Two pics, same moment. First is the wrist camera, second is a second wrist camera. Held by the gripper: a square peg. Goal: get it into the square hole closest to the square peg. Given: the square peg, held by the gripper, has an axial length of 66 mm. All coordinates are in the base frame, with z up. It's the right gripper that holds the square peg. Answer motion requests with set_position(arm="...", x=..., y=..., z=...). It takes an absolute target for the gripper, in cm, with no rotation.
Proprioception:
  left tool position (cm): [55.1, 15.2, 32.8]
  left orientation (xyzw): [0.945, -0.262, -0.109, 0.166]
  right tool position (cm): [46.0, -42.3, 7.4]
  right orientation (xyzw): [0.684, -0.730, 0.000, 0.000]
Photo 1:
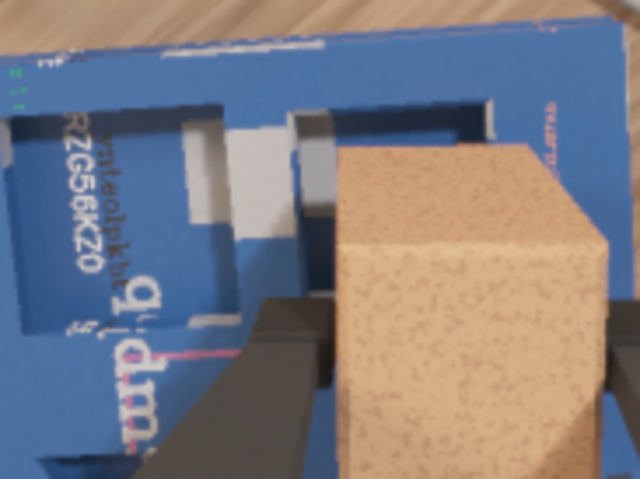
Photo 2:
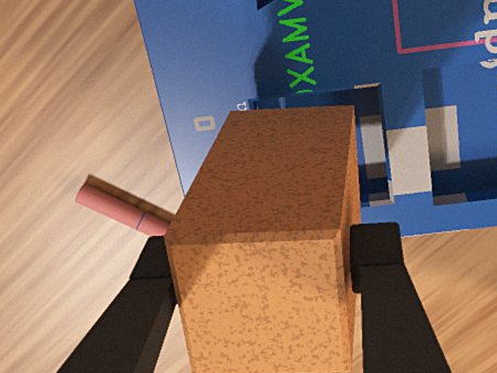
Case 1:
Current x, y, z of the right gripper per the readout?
[46.0, -42.3, 7.4]
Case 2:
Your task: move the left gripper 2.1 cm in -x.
set_position(arm="left", x=53.0, y=15.2, z=32.8)
